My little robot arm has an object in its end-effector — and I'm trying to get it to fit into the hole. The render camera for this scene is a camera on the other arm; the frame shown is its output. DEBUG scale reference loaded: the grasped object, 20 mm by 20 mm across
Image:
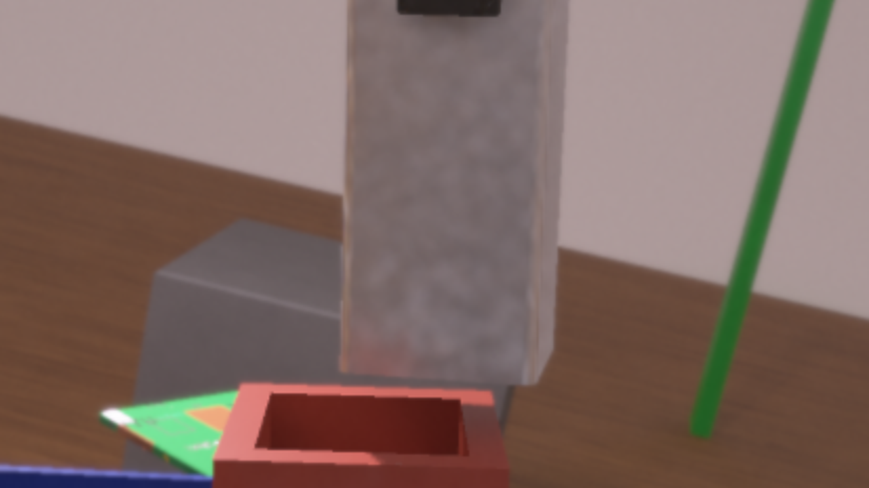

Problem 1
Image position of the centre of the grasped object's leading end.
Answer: x=450, y=359
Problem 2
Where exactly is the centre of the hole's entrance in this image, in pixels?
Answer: x=363, y=422
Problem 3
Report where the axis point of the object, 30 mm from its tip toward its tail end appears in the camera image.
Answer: x=460, y=72
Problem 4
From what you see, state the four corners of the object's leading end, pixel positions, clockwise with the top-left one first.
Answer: x=336, y=372, x=377, y=336, x=554, y=347, x=535, y=386
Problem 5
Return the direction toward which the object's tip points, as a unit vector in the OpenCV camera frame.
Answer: [-0.02, 0.98, 0.20]
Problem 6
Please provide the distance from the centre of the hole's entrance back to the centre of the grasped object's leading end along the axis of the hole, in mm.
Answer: 5.6 mm
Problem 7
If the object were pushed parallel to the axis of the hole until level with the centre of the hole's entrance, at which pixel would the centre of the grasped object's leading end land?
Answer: x=448, y=410
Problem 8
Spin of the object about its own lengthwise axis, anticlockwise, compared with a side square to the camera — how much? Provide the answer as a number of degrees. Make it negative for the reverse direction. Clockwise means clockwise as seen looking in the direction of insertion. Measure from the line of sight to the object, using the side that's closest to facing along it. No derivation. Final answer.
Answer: -9
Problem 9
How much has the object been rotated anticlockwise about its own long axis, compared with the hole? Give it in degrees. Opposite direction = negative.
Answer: -11
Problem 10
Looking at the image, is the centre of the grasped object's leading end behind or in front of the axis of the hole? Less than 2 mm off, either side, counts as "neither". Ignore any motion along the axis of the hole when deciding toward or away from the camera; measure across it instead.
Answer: Behind
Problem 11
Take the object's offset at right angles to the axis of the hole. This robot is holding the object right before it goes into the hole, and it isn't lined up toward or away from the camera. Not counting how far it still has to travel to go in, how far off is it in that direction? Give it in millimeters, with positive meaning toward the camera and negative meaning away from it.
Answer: -5.8 mm
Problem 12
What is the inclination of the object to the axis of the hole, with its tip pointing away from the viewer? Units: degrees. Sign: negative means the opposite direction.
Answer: -2
